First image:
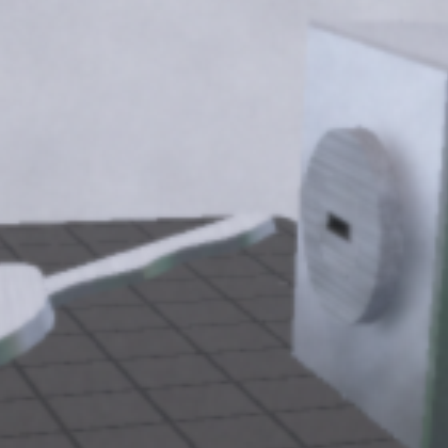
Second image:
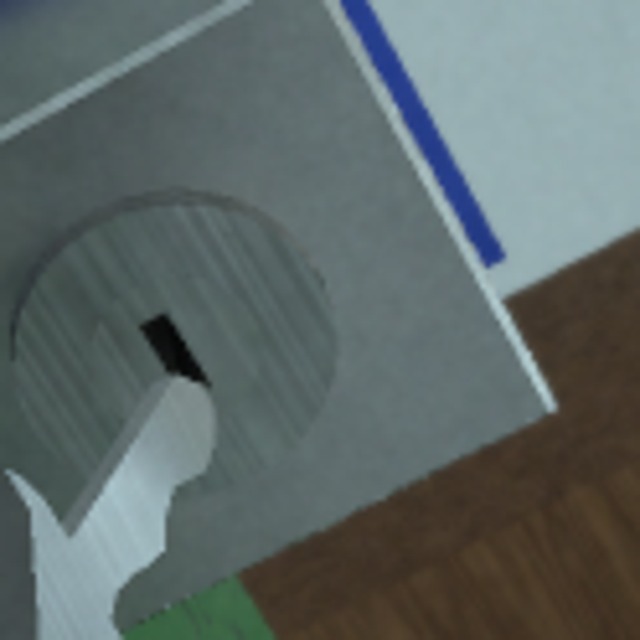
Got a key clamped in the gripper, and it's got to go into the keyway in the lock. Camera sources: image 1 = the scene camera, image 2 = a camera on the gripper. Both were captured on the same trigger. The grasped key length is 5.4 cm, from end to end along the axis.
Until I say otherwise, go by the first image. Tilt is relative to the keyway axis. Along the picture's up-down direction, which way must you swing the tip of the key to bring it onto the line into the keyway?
Downward

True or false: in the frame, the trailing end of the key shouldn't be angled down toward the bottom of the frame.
True

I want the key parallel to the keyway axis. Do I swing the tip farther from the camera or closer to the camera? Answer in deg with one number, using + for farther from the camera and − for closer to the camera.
15

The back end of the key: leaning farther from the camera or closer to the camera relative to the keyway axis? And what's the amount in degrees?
farther, 15 deg
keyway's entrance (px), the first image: (339, 226)
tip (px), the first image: (272, 221)
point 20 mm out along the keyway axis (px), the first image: (179, 233)
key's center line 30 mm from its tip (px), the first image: (25, 302)
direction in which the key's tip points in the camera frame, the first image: [0.93, -0.32, 0.17]
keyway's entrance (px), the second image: (175, 355)
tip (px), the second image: (197, 400)
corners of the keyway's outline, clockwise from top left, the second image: (138, 325), (165, 310), (212, 386), (185, 400)
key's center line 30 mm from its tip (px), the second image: (64, 620)
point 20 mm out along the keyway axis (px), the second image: (207, 489)
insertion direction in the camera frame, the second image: [-0.05, -0.43, 0.90]
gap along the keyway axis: 8.5 mm
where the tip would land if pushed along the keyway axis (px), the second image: (184, 347)
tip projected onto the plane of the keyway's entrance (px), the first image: (338, 219)

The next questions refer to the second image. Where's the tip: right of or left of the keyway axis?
right
